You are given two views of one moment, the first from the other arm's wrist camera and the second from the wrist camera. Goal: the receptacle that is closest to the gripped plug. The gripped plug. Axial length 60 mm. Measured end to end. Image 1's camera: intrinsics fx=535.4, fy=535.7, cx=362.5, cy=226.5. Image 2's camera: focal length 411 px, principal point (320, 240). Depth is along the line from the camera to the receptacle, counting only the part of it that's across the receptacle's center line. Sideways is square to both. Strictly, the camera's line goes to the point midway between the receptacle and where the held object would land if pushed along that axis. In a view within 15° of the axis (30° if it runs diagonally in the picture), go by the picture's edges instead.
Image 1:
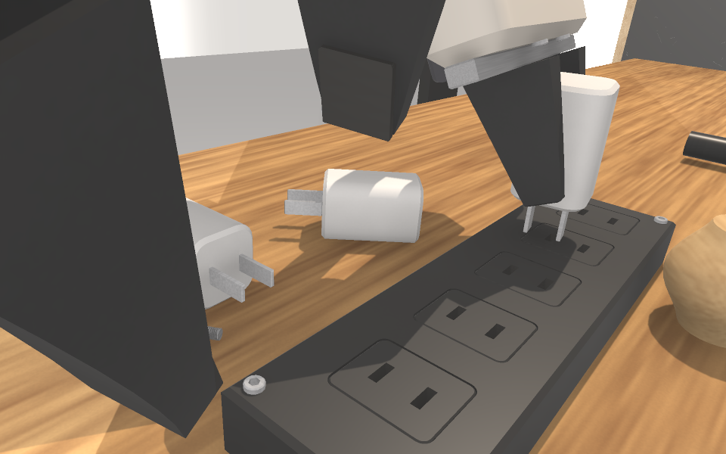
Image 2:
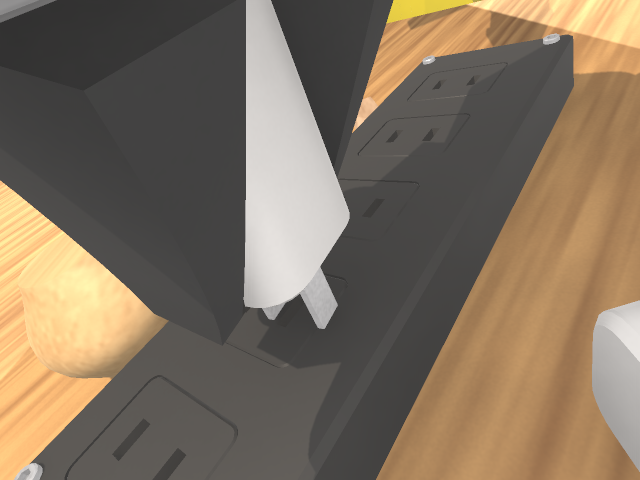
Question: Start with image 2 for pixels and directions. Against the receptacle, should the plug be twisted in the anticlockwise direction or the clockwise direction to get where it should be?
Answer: clockwise
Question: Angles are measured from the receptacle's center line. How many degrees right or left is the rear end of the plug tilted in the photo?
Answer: 2° right.
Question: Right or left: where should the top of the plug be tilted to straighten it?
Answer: left
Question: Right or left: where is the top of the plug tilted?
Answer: right
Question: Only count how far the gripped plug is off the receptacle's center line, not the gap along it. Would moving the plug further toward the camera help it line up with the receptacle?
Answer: No
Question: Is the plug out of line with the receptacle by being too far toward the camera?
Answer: Yes
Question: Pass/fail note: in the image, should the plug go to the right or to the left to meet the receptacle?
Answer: To the left
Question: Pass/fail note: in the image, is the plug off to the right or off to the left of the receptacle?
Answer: Off to the right
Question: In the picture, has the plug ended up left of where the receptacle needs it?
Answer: No
